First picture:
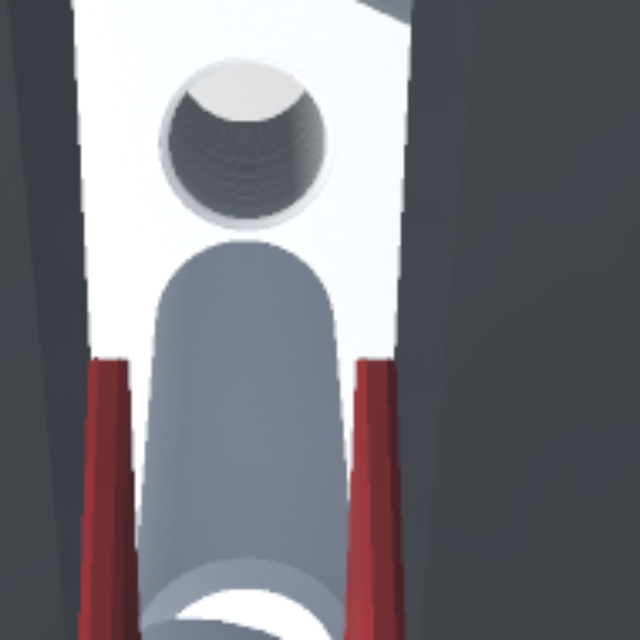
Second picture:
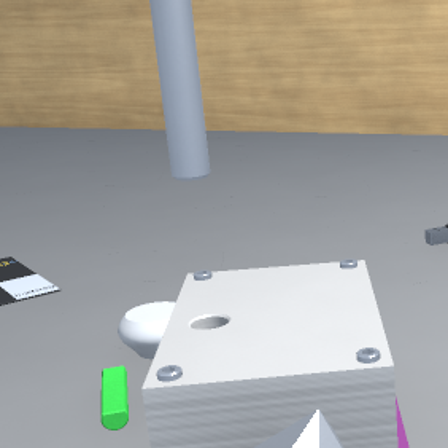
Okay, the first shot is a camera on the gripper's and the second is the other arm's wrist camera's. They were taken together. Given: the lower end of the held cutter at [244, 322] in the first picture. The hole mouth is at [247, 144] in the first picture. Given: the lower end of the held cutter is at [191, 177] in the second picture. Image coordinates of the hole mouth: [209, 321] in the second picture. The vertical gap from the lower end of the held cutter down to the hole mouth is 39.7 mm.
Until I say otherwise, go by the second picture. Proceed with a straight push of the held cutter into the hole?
Yes. It's lined up and straight, so slide it straight in.

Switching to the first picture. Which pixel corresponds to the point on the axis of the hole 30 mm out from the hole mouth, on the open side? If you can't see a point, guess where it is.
[248, 273]

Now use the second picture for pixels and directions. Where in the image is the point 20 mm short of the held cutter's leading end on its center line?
[182, 98]

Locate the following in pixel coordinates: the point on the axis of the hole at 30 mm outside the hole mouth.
[196, 214]

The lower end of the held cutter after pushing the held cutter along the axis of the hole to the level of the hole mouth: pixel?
[209, 321]

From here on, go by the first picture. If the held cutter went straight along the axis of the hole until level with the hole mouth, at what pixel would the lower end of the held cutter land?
[243, 142]
